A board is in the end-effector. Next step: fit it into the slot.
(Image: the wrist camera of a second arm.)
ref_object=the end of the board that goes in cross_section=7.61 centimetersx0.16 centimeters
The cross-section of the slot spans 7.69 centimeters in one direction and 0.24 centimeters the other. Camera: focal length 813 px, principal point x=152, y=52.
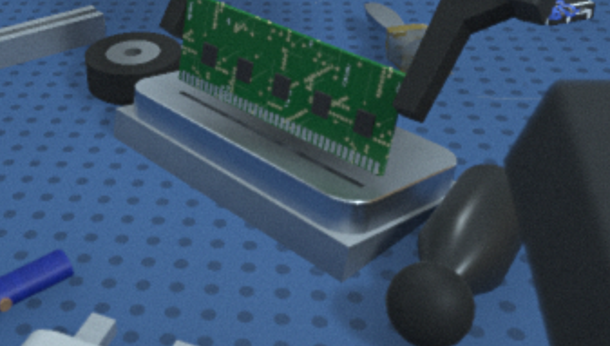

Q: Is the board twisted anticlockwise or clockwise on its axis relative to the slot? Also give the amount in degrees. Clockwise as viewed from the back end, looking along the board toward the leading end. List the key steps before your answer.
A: Across its leading end, its midline runs from x=183, y=80 to x=377, y=174
Matched to the slot, that would run from x=192, y=77 to x=368, y=179
So it's rolled about 7° anticlockwise
Answer: Anticlockwise, 7°
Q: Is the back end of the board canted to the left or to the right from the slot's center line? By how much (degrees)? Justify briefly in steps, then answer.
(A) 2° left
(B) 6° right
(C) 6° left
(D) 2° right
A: Leading end at x=271, y=123
30 mm back along its center line: x=287, y=31
If it were straight, that would be at x=284, y=29
The difference has a component of 3.0 px to the right
At about 3.48 px/mm, that's 3.0 / 3.48 = 0.9 mm
Its back end leans asin(0.9 / 30) = 2° that way, so its leading end points to the left
Answer: D
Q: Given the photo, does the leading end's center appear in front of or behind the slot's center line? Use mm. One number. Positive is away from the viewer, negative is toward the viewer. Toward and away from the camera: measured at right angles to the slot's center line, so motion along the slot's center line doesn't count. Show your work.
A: Leading end at x=271, y=123, slot at x=261, y=134
Gap along the axis ≈ 4.5 mm
Pushed straight in, it lands at x=269, y=136
Its miss has a component of 1.6 px toward the viewer
Scale that way ≈ 1.35 px/mm
Offset = 1.6 / 1.35 = 1.2 mm
Answer: -1.2
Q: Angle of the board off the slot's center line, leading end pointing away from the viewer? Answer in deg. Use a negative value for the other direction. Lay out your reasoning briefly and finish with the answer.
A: If it were straight, the board would be seen about 67° from end-on
It's seen about 63° from end-on
Its back end leans 67 - 63 = 4° toward the viewer, so its leading end points away from the viewer
Answer: 4
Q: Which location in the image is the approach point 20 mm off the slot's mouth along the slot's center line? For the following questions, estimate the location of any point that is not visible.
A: x=269, y=73
